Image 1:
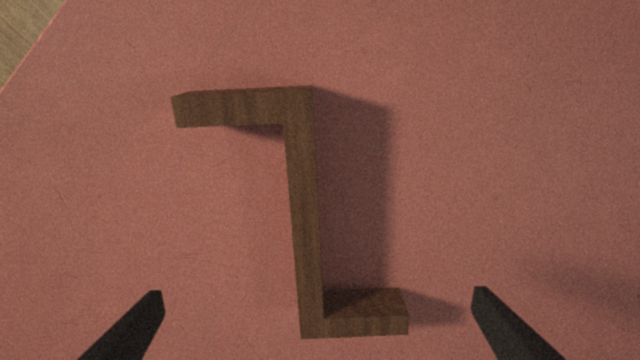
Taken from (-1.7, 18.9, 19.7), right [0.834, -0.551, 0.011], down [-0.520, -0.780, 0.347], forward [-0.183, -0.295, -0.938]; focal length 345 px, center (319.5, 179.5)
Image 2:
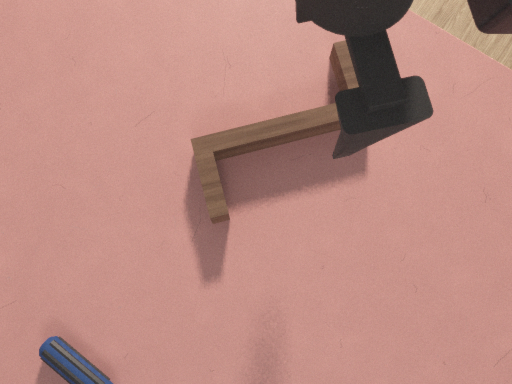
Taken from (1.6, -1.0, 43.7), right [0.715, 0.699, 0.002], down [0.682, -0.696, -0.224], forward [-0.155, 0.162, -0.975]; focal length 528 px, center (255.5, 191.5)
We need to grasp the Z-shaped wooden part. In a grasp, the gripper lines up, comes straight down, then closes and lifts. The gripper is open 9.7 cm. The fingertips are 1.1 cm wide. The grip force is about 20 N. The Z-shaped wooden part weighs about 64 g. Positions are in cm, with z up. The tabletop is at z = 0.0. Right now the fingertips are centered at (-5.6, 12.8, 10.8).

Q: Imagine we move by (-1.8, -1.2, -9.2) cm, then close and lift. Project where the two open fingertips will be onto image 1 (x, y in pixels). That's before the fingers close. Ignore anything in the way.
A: (219, 222) and (386, 221)

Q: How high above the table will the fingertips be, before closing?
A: 1.7 cm

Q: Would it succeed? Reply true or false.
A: true
